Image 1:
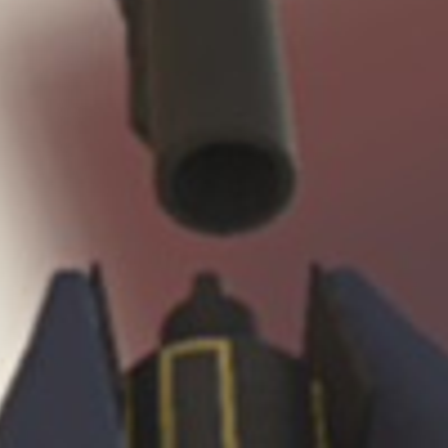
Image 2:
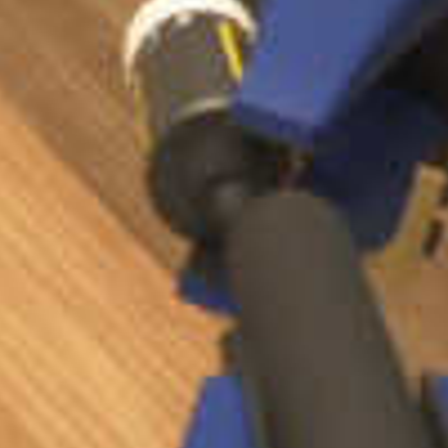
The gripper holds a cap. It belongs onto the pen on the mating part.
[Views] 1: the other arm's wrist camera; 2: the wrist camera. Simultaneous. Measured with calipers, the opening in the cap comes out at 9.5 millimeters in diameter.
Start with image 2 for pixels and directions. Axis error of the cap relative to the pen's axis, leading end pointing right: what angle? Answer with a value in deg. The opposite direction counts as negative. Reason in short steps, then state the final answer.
Leading end at (288,249)
30 mm back along its center line: (330,390)
If it were straight, that would be at (330,390)
The difference has a component of 0.0 px left
At about 12.38 px/mm, that's 0.0 / 12.38 = 0.0 mm
Its back end leans asin(0.0 / 30) = 0° that way
=> 0
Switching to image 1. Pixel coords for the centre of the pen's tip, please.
(207,282)
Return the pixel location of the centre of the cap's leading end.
(226,184)
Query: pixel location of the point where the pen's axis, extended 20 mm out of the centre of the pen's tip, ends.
(196,129)
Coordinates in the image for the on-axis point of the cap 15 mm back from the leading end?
(216,75)
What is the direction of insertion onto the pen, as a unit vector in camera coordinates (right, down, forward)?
[-0.07, 0.64, -0.76]
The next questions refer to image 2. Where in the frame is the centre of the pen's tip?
(236,224)
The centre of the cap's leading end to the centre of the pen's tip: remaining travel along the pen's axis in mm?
7.7 mm
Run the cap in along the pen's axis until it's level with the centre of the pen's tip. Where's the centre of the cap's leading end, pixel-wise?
(279,219)
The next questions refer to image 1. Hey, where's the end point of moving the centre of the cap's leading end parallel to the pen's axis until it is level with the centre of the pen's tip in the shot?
(231,246)
